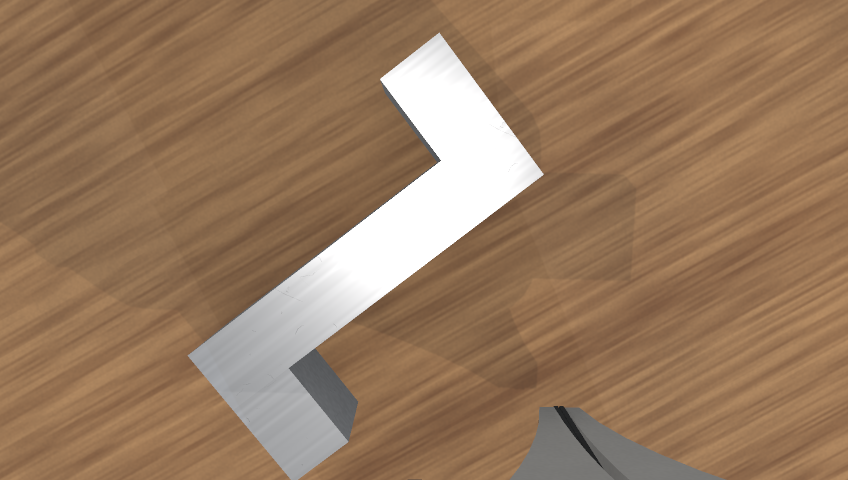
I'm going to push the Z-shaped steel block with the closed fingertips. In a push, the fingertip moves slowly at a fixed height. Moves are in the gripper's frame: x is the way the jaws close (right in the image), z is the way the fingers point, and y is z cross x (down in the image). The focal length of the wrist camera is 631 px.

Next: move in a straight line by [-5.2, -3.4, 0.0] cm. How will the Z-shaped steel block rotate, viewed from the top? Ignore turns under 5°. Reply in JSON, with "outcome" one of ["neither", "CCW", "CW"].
{"outcome": "CW"}

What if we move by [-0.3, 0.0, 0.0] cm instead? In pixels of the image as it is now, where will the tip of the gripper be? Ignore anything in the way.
[544, 418]
